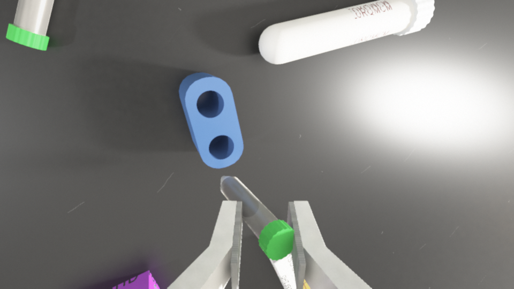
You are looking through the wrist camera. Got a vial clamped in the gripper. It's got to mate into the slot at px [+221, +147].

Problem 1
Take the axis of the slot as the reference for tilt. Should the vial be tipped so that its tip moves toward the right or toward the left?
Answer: Its tip should move toward the right.
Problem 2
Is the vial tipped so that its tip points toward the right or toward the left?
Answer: Its tip points toward the left.
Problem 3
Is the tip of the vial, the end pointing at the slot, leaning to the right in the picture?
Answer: No
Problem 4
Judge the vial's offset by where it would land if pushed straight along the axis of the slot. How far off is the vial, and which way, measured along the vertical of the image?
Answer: 18.0 mm toward the bottom
